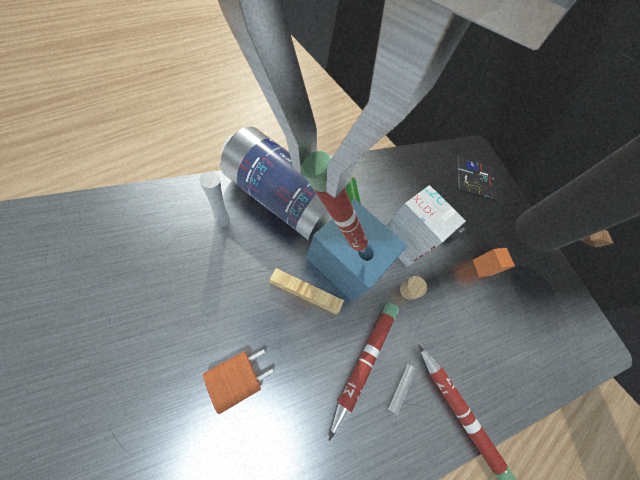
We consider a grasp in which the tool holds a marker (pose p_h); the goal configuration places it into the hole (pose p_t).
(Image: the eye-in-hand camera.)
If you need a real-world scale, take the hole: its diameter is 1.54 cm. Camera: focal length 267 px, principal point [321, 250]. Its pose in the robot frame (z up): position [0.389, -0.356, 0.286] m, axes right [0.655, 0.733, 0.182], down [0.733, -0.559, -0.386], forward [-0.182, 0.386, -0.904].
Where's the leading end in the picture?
[364, 252]

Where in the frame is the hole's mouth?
[366, 252]

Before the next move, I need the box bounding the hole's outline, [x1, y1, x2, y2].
[359, 245, 374, 260]

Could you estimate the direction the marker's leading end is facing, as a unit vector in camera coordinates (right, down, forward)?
[0.30, 0.30, 0.91]

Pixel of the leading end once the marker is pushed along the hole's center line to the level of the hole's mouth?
[362, 255]

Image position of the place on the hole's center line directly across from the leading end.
[369, 250]

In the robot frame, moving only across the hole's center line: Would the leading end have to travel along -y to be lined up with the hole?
no

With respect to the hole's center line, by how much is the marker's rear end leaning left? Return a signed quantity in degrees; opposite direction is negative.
28

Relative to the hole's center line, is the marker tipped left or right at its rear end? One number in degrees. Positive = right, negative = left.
-28

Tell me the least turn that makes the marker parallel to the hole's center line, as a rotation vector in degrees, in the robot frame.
[-24, 15, 0]

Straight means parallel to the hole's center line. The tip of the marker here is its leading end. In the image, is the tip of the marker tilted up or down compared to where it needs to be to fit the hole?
up

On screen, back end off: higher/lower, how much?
Lower, 5°

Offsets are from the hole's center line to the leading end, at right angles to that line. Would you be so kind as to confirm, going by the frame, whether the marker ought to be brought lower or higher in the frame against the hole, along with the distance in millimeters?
Higher, 2.9 mm

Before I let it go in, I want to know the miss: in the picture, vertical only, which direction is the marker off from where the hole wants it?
Down

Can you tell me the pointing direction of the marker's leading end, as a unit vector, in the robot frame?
[0.25, 0.41, -0.88]

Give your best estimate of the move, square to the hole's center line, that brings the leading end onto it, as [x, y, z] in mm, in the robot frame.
[1.3, 5.7, 0.0]
